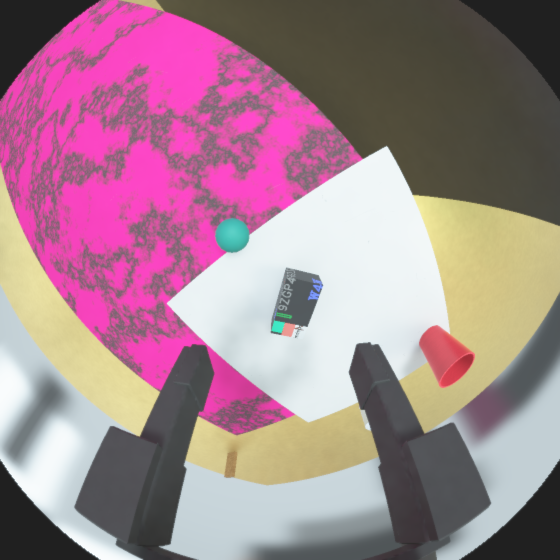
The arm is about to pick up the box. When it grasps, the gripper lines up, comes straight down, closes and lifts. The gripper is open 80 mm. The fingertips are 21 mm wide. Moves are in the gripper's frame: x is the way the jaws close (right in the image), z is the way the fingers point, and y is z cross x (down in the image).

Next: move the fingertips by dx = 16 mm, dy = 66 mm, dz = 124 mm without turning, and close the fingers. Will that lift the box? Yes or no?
Yes

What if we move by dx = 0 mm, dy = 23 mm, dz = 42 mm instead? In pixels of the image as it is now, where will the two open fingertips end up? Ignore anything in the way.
[230, 344] and [331, 343]

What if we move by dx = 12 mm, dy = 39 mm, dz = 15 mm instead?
[243, 383] and [351, 379]

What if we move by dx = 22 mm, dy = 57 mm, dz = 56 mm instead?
[261, 361] and [346, 358]

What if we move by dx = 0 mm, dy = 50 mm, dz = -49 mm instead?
[214, 468] and [350, 467]

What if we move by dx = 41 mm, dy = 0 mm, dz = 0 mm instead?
[283, 362] and [410, 350]

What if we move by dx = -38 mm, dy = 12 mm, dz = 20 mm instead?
[173, 348] and [284, 353]

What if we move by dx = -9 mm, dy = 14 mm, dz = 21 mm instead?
[210, 353] and [327, 353]

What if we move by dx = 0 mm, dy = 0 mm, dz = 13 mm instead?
[216, 344] and [346, 343]
